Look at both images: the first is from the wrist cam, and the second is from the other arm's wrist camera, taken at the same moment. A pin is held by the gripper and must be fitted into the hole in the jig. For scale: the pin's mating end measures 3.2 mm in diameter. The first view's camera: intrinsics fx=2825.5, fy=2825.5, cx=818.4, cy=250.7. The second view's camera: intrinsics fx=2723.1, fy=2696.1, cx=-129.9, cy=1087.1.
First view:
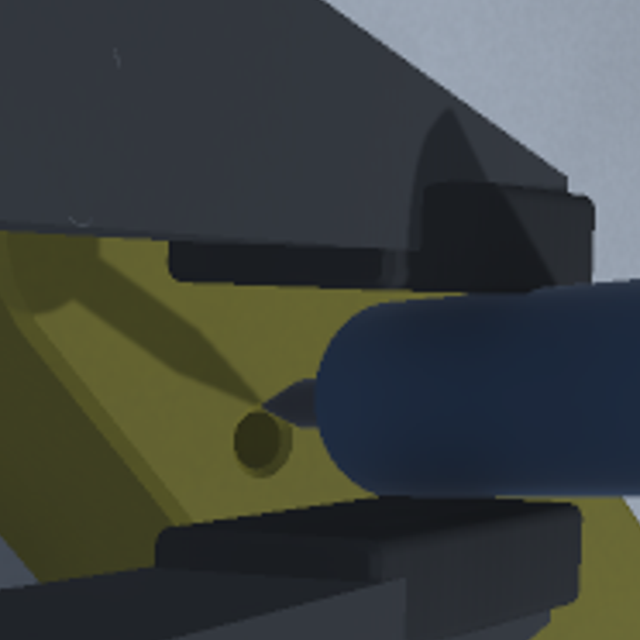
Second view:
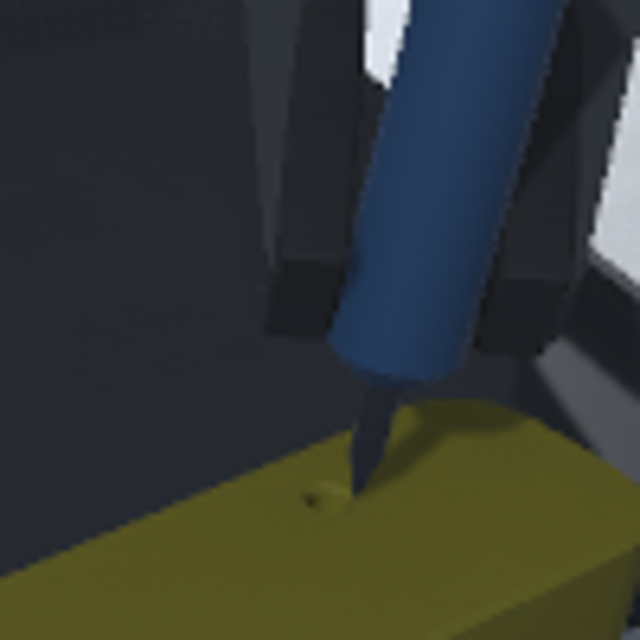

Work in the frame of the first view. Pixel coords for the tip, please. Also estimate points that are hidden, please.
[264, 405]
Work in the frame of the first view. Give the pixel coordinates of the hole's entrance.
[262, 440]
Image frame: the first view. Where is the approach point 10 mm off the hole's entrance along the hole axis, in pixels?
[360, 450]
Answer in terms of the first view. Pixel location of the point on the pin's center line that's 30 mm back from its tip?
[549, 392]
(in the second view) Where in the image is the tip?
[354, 497]
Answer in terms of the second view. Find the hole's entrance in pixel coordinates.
[329, 497]
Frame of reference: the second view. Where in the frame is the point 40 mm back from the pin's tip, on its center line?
[471, 63]
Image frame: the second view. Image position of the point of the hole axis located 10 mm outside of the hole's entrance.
[346, 401]
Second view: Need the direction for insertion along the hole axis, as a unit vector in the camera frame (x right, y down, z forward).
[-0.03, 0.71, 0.71]
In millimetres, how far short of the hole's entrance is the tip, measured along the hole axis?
0.2 mm
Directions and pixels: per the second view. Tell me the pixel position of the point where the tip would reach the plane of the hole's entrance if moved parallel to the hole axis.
[354, 499]
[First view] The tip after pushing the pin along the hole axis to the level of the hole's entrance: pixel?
[263, 405]
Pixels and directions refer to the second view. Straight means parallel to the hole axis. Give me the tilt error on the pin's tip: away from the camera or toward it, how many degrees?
Toward the camera, 5°
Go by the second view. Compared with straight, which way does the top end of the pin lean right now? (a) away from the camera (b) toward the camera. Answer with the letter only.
a
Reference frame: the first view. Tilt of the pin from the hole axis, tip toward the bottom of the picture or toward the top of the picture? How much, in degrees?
Down, 4°
